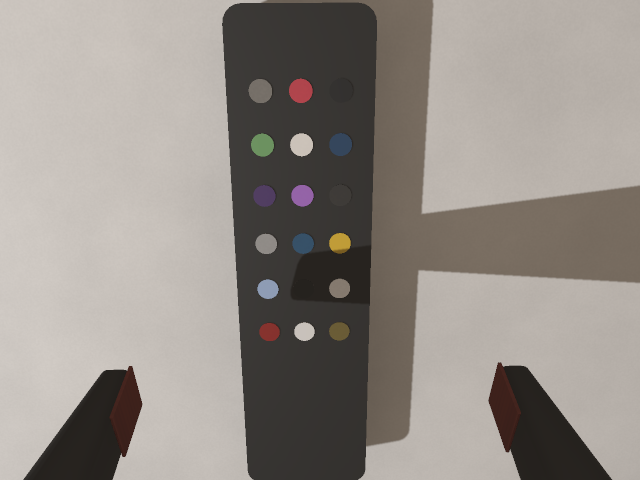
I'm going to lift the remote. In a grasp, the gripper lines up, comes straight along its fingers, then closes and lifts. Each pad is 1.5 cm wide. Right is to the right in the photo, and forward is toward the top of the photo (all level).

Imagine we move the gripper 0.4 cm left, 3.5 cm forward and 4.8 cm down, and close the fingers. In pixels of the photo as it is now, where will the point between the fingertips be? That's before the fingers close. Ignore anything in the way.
(301, 208)

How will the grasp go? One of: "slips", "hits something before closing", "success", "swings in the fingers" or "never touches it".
success

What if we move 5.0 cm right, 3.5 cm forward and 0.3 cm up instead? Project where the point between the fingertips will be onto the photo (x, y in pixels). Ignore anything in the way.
(524, 264)

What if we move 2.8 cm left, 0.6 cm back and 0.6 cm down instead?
(214, 389)
